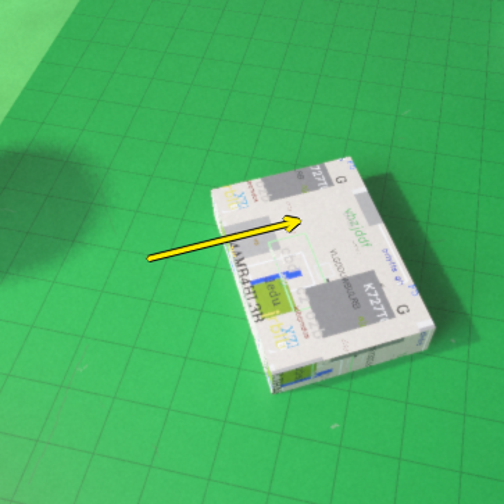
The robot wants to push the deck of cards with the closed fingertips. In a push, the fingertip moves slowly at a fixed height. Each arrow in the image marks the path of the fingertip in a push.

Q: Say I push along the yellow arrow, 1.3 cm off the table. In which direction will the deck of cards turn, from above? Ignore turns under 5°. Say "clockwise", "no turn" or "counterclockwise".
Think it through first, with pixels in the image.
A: The push goes from [149, 258] to [297, 221].
In the image, it goes mostly right.
The center of mass is at [314, 266]. Projected to the push's height, it's at [314, 260].
The push's line passes above the center of mass.
Pushing right, above the center of mass, turns it clockwise.
Answer: clockwise
